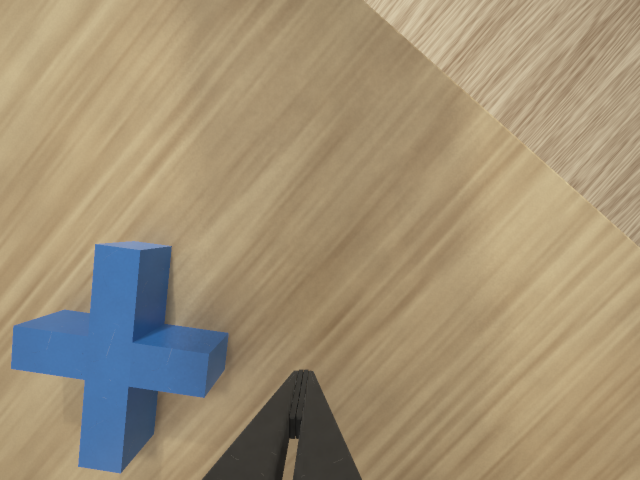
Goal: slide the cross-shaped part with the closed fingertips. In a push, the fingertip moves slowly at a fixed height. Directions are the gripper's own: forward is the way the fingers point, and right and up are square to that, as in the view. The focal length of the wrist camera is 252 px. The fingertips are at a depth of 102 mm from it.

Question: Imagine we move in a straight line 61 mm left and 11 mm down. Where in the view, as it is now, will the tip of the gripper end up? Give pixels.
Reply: (157, 399)

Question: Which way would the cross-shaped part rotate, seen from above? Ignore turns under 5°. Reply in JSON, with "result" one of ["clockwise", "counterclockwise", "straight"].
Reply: {"result": "clockwise"}
